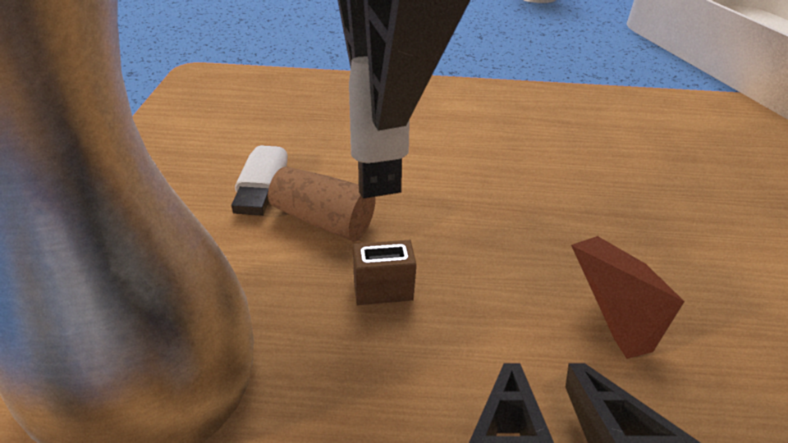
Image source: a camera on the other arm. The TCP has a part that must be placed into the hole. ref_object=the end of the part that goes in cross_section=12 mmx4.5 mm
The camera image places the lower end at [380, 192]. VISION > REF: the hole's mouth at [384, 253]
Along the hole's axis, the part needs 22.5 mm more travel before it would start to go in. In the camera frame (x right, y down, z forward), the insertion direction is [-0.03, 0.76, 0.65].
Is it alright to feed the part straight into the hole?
Not yet. Tilt the part's tail end 11 degrees towards the camera, pivoting on its lower end. Turn it 12 degrees clockwise, as seen from its tail end. Move the part 1.7 mm right and 2.2 mm towards the camera. Then push it straight in.
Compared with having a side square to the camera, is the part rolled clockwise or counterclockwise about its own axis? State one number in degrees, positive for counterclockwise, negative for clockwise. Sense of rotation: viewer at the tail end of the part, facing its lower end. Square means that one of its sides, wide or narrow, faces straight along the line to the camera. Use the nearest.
+19
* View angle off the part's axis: 63 degrees
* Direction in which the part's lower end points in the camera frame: [-0.01, 0.87, 0.50]
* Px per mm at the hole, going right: 3.1
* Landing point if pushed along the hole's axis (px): [379, 248]
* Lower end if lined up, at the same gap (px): [385, 197]
